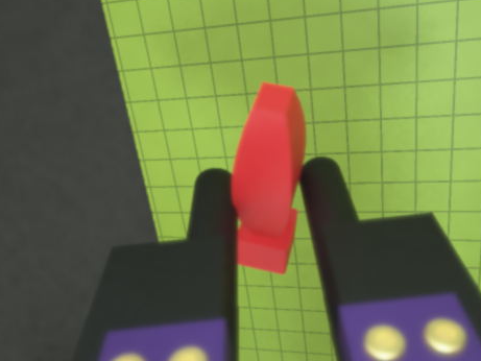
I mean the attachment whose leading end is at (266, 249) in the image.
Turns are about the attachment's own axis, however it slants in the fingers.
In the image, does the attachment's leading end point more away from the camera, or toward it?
Away

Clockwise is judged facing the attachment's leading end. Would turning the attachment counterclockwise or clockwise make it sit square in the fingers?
Clockwise

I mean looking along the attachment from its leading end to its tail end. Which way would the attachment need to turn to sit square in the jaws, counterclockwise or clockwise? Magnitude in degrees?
Clockwise, 18.5°
